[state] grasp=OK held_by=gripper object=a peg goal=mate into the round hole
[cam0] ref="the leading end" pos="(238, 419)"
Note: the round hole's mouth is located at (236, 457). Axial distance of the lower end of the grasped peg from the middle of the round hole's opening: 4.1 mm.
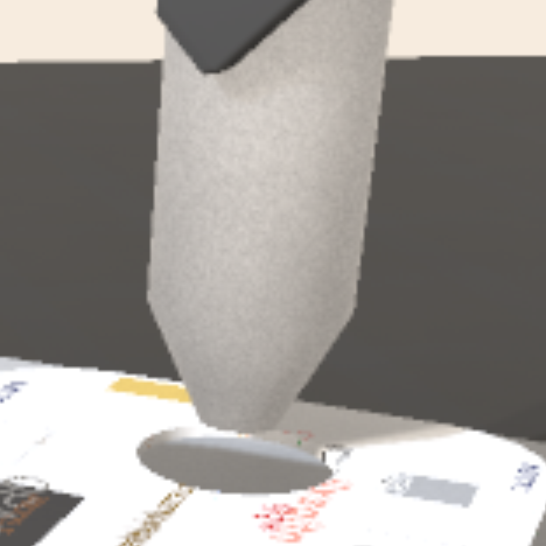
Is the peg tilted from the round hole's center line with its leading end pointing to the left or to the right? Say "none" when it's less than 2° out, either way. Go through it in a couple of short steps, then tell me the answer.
Leading end at (238, 419)
30 mm back along its center line: (263, 159)
If it were straight, that would be at (265, 158)
The difference has a component of 1.9 px to the left
At about 9.18 px/mm, that's 1.9 / 9.18 = 0.2 mm
Its top leans asin(0.2 / 30) = 0° that way
Final answer: none

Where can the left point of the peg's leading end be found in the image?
(198, 416)

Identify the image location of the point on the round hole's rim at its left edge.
(136, 449)

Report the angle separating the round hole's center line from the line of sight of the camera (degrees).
70

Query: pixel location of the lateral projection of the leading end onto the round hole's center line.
(239, 424)

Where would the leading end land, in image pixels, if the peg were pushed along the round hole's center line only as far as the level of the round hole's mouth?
(235, 452)
